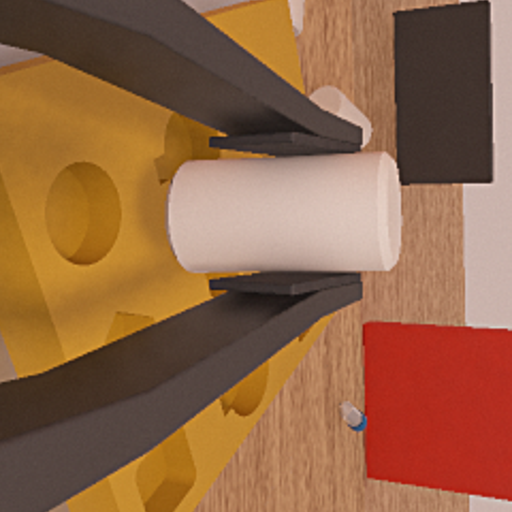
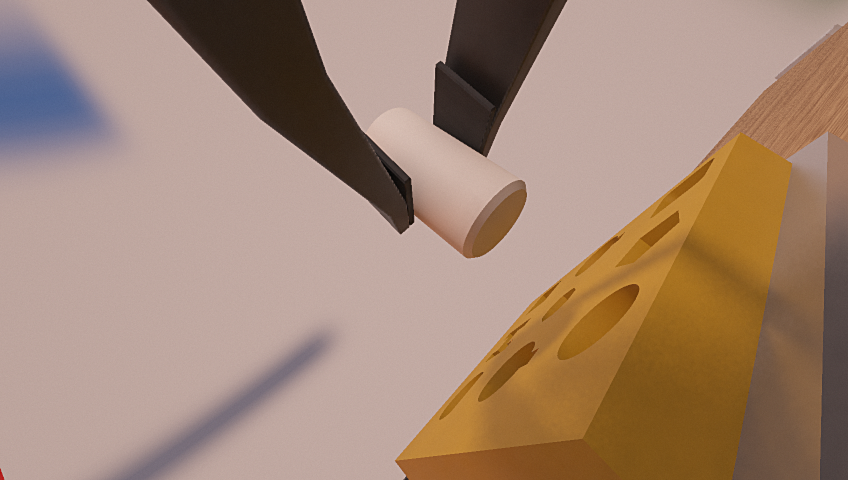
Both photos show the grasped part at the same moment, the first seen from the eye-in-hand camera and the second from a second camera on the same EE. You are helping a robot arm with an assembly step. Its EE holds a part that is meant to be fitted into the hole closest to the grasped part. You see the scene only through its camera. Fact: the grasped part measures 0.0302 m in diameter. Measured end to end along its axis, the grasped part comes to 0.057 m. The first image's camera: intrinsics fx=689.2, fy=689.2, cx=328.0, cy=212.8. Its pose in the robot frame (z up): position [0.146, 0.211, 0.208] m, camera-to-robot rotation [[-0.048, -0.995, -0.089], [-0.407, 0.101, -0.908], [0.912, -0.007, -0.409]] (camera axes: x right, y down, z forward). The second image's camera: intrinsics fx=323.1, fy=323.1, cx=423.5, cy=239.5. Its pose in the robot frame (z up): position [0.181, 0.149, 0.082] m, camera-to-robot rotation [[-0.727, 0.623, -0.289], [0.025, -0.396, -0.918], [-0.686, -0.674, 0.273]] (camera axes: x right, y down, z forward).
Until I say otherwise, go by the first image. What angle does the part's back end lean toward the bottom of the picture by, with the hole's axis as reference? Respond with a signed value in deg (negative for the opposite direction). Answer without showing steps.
-1
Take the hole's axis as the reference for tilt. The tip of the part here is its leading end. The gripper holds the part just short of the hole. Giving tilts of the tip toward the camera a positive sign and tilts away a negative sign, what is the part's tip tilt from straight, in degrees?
+11°
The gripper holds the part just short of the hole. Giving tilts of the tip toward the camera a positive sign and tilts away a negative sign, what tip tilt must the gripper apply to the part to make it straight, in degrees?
-11°
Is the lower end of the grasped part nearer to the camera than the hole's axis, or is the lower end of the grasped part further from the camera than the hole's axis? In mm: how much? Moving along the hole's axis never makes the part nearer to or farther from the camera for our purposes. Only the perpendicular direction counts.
4.2 mm nearer
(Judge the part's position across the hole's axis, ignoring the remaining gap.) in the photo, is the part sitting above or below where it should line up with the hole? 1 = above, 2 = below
2
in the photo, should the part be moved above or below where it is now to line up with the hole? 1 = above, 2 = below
1
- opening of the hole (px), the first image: (85, 213)
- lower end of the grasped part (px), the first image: (187, 216)
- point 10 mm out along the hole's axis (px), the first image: (111, 213)
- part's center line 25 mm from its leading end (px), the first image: (275, 214)
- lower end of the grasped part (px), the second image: (500, 224)
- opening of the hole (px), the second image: (595, 321)
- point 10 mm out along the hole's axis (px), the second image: (568, 297)
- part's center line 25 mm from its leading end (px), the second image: (444, 184)
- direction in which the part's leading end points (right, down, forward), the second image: [0.68, 0.59, -0.44]
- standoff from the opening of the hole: 39.8 mm
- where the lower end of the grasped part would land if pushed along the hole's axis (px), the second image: (604, 317)
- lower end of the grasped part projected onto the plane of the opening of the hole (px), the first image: (75, 217)
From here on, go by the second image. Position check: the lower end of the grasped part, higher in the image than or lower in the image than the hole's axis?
higher
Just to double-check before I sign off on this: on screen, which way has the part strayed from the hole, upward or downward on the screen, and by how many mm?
Upward, 2.7 mm
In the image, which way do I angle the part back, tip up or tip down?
Tip down
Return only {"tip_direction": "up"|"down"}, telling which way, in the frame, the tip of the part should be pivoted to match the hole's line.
{"tip_direction": "down"}
